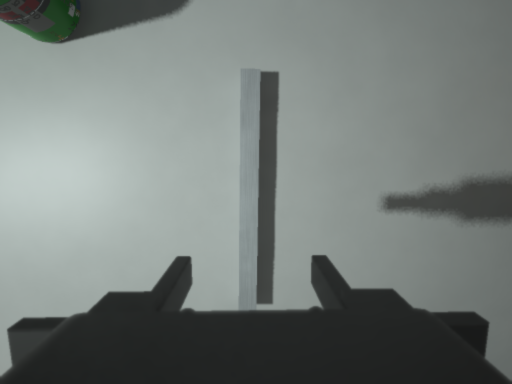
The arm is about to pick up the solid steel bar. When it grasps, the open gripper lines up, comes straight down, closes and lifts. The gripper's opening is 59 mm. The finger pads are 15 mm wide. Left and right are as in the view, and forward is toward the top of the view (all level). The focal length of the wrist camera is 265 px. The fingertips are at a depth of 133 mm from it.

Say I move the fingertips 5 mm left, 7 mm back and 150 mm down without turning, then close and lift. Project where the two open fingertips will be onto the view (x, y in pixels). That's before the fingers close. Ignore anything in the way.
(218, 216) and (274, 216)

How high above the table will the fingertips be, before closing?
7 mm

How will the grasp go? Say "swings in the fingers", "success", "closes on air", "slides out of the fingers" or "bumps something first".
success

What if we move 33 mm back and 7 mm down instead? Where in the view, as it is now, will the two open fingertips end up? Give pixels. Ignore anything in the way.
(197, 322) and (305, 320)

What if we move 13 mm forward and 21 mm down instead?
(199, 232) and (303, 231)

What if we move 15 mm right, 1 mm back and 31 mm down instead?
(228, 249) and (323, 249)

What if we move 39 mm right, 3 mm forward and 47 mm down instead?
(265, 235) and (352, 235)
